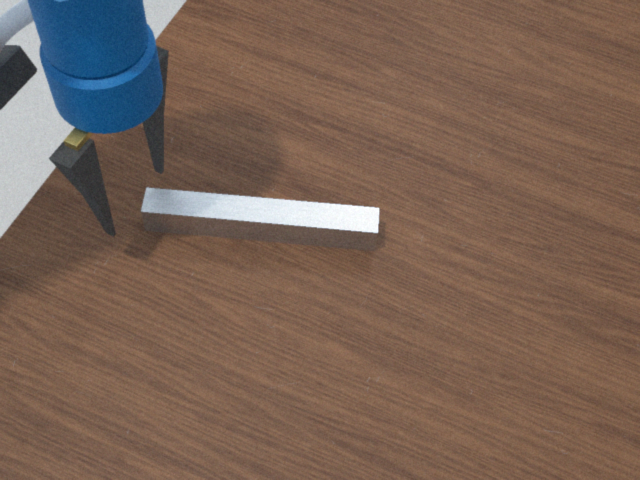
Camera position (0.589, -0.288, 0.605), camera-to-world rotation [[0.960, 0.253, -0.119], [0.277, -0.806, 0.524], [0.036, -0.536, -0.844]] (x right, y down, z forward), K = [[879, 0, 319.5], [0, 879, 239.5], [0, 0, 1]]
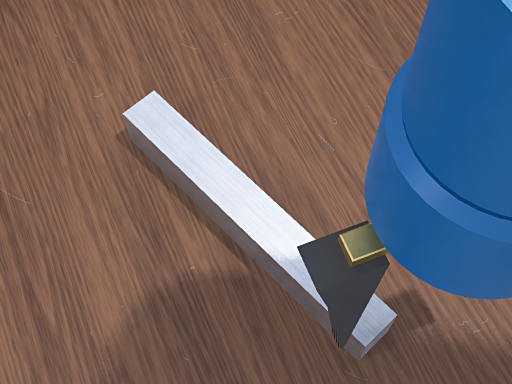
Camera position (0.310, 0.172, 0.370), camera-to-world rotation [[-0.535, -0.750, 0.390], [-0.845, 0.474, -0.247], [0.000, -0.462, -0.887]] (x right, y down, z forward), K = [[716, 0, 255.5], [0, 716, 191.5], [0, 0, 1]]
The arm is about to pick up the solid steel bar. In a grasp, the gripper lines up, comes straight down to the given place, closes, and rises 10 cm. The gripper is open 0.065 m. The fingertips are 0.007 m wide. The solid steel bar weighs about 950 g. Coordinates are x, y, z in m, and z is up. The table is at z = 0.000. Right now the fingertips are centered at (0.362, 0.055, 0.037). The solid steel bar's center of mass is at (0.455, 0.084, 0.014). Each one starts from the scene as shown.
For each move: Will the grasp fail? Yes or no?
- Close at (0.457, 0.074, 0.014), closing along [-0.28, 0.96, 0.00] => No
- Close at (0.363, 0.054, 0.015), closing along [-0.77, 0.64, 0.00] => Yes
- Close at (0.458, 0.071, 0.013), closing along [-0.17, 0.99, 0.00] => No
